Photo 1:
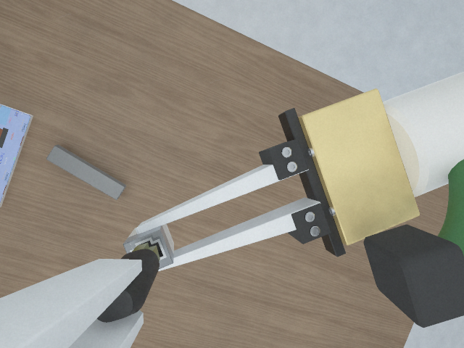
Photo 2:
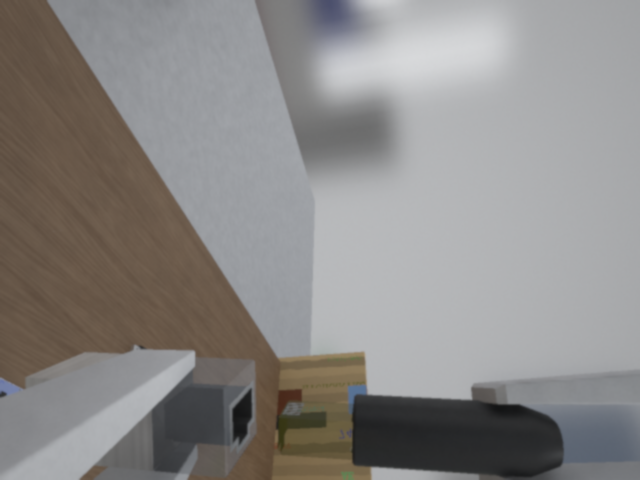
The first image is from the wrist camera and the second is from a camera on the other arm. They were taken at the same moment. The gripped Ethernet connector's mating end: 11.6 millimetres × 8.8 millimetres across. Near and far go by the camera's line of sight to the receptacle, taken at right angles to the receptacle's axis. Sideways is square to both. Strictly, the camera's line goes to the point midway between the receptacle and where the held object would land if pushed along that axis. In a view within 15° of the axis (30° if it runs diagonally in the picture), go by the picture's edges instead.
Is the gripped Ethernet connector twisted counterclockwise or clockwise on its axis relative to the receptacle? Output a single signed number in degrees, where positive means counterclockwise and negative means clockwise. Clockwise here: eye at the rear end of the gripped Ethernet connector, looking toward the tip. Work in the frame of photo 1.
-6
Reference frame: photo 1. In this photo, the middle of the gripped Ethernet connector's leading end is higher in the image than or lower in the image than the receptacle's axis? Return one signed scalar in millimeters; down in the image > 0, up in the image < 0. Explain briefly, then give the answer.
Tip at (145, 255), receptacle at (148, 254)
Gap along the axis ≈ 9.1 mm
Pushed straight in, it lands at (147, 250)
Its miss has a component of 3.2 px up in the image
Scale that way ≈ 2.08 px/mm
Offset = 3.2 / 2.08 = 1.5 mm
=> -1.5
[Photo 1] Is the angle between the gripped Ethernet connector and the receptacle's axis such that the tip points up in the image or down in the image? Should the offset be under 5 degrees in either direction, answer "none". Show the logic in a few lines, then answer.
Tip at (145, 255)
50 mm back along its center line: (117, 299)
If it were straight, that would be at (130, 297)
The difference has a component of 0.7 px down in the image
At about 3.33 px/mm, that's 0.7 / 3.33 = 0.2 mm
Its rear end leans asin(0.2 / 50) = 0° that way
=> none
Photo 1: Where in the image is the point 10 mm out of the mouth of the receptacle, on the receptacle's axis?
(146, 259)
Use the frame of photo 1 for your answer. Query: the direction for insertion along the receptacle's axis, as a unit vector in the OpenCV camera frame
[-0.17, 0.00, 0.99]
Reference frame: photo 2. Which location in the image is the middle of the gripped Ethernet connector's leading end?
(283, 424)
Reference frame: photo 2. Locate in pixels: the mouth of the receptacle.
(242, 413)
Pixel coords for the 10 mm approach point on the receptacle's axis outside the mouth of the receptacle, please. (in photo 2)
(287, 416)
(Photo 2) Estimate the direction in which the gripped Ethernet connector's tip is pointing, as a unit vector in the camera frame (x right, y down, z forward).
[-0.99, -0.01, 0.11]
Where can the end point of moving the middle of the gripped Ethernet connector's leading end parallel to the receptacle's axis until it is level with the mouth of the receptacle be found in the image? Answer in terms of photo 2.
(242, 421)
